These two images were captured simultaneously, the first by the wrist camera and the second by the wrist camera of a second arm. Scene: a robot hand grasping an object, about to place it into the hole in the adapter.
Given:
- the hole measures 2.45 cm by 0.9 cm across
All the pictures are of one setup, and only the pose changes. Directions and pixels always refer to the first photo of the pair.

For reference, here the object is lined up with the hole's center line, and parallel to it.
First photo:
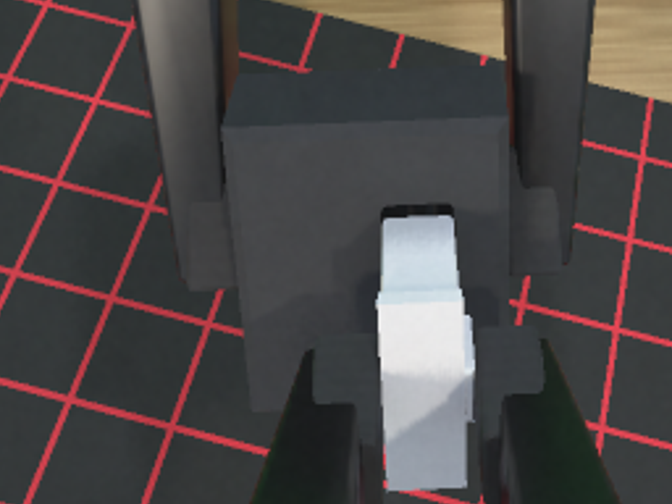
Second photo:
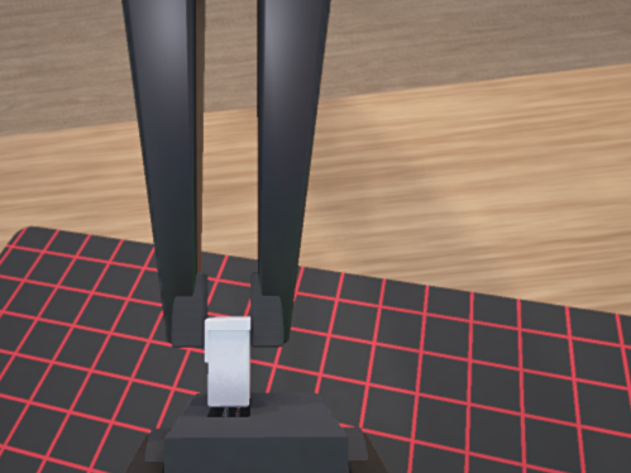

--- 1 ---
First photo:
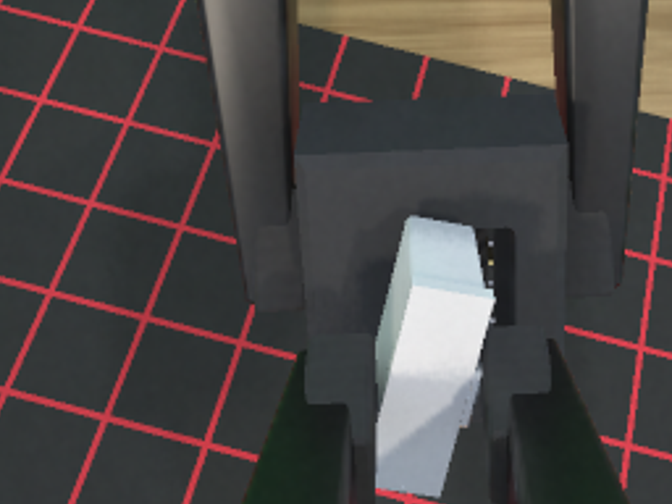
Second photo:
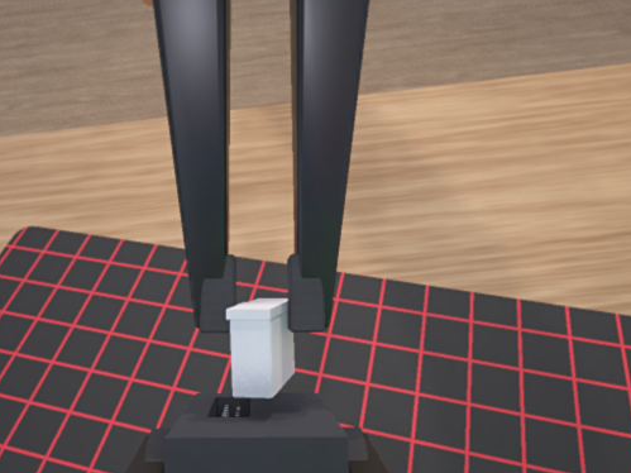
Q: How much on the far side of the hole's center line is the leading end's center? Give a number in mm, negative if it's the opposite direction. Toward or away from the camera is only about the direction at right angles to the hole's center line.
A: -5.3

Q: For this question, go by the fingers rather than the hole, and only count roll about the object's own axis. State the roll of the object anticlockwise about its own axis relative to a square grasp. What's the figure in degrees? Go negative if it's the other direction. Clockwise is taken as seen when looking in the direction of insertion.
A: -15

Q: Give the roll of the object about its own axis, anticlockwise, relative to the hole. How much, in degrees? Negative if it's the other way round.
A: -15

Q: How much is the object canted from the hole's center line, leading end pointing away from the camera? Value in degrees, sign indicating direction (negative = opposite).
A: 5
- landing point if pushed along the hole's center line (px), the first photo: (418, 279)
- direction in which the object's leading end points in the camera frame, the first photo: [-0.08, -0.27, 0.96]

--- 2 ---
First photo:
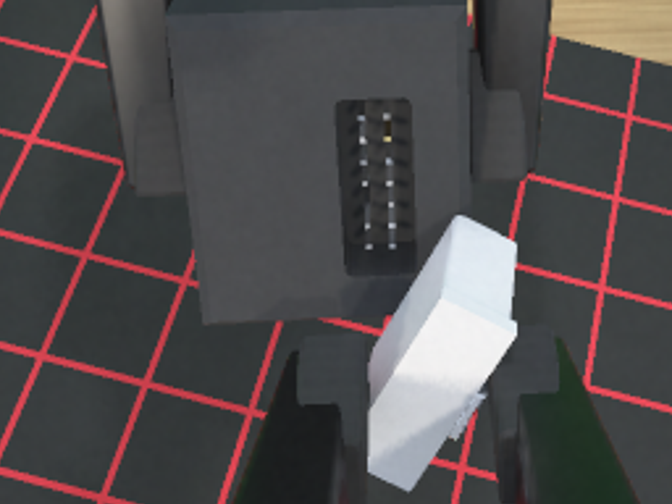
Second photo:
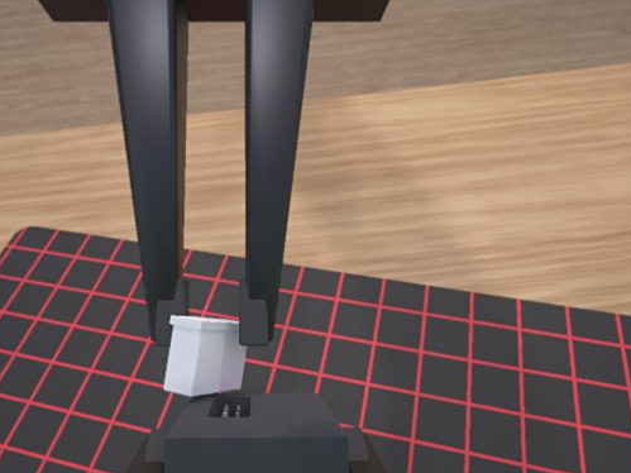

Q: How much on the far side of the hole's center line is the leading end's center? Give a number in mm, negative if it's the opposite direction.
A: 14.9

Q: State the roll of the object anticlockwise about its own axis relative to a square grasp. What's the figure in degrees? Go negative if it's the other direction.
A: -28

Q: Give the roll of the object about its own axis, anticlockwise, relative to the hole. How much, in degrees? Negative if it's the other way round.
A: -28

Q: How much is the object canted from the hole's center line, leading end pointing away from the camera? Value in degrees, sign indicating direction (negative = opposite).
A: 0
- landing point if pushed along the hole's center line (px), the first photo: (442, 291)
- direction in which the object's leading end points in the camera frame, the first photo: [0.10, -0.36, 0.93]

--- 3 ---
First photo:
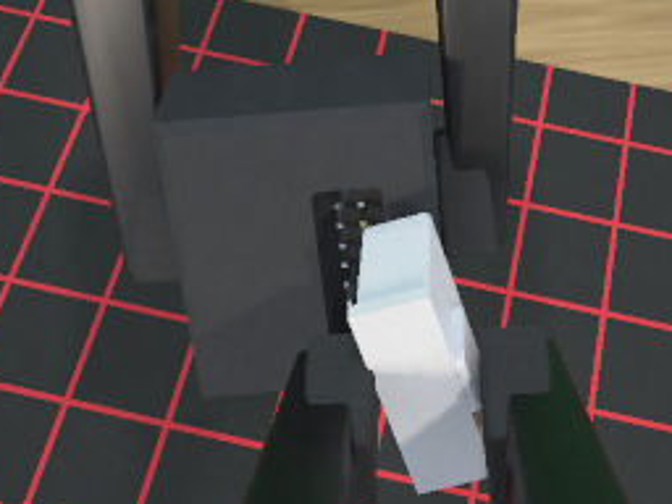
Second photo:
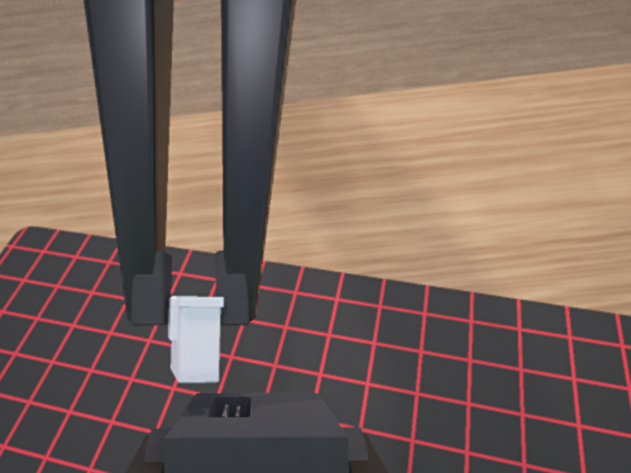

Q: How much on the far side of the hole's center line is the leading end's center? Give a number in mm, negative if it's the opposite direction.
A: -1.0

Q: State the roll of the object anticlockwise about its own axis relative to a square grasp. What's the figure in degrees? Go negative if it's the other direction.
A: 15

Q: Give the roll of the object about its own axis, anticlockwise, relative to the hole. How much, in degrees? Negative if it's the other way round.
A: 13

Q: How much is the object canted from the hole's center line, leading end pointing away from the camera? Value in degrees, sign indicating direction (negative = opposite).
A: 0
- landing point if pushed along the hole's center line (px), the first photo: (423, 264)
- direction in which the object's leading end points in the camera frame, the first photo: [-0.03, -0.37, 0.93]

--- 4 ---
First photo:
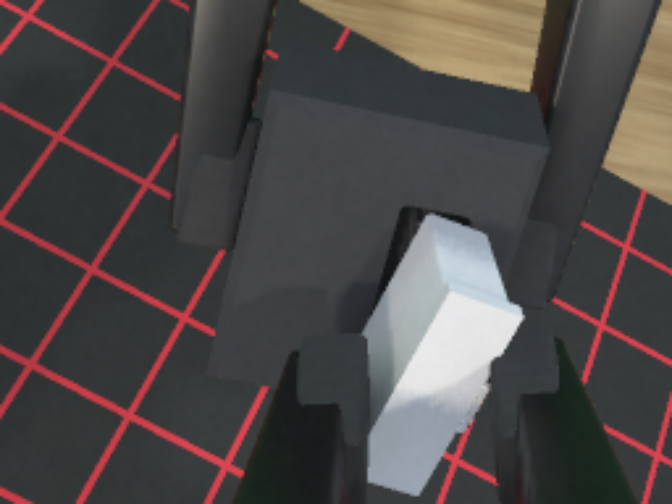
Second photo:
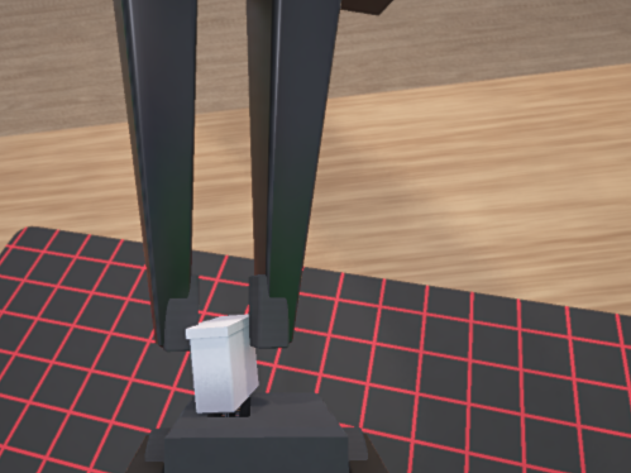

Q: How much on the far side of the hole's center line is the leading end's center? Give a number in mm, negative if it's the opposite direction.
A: 0.0

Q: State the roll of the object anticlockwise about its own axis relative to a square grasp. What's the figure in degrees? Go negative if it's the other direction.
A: -28

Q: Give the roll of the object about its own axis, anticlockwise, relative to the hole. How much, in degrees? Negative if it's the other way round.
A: -13

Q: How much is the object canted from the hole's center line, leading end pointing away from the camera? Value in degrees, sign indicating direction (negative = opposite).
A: 2
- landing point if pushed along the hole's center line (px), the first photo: (414, 293)
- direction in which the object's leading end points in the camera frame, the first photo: [-0.15, -0.33, 0.93]

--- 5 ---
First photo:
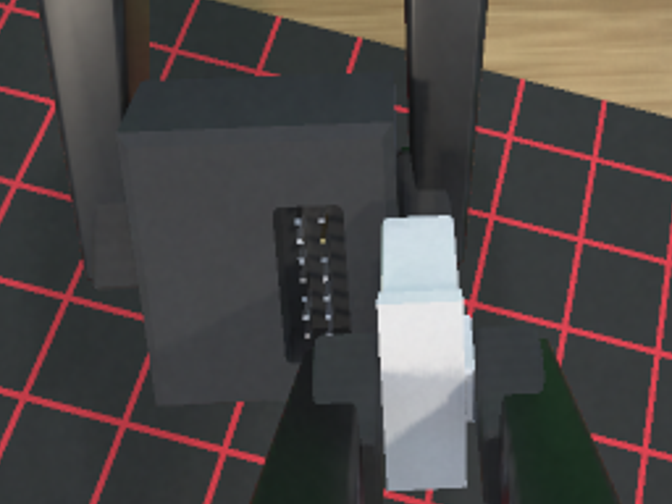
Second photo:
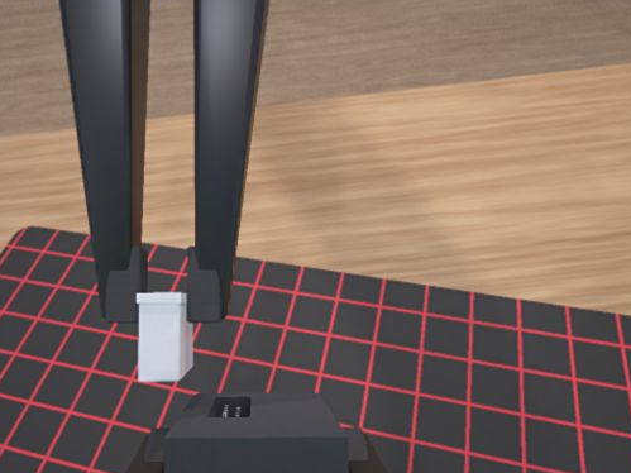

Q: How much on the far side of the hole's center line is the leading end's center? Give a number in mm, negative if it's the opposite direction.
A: -4.3

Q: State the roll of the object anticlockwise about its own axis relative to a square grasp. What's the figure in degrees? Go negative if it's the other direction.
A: 0

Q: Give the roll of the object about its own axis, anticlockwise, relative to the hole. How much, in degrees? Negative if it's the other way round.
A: 0

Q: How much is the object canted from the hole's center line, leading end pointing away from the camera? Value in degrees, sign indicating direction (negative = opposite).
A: 0
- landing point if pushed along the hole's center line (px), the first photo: (419, 261)
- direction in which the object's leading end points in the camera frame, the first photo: [-0.05, -0.37, 0.93]
